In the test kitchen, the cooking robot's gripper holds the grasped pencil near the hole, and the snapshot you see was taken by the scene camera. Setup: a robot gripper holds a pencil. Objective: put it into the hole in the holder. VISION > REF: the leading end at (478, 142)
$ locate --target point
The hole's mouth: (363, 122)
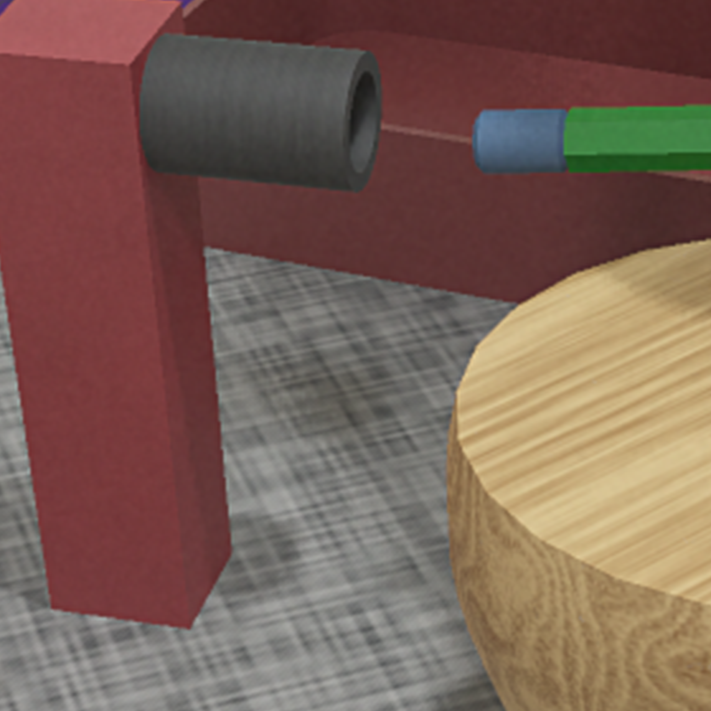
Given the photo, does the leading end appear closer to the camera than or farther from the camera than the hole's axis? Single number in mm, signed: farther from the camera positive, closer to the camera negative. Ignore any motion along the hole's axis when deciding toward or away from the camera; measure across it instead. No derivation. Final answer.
+1

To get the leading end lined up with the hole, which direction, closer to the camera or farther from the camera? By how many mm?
Closer, 1 mm

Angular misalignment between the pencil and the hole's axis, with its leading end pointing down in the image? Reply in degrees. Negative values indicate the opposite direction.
+6.2

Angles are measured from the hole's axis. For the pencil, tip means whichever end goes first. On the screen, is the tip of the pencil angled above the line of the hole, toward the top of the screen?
No
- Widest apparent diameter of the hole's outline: 102 px
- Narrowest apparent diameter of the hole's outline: 27 px
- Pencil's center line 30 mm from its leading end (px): (666, 138)
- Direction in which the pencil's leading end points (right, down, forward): [-0.96, -0.04, 0.26]
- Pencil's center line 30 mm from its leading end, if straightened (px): (665, 160)
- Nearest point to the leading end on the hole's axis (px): (478, 132)
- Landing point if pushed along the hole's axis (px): (363, 131)
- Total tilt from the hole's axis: 6.2°
